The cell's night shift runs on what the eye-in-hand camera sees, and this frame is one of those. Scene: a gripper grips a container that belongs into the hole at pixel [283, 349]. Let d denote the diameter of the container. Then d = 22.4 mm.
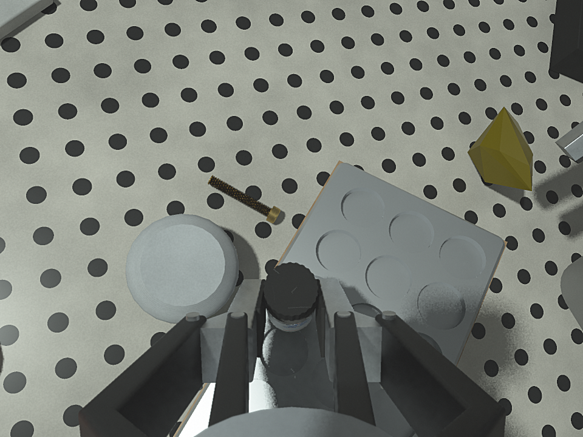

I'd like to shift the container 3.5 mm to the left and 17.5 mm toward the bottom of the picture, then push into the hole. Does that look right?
Yes. It's already straight, so go ahead.
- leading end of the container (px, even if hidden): [290, 309]
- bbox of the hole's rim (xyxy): [259, 324, 308, 376]
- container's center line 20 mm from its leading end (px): [290, 300]
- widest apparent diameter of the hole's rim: 51 px
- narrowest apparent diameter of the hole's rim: 49 px
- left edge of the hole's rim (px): [258, 349]
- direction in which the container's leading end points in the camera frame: [0.00, 0.37, 0.93]
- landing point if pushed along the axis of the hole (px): [290, 314]
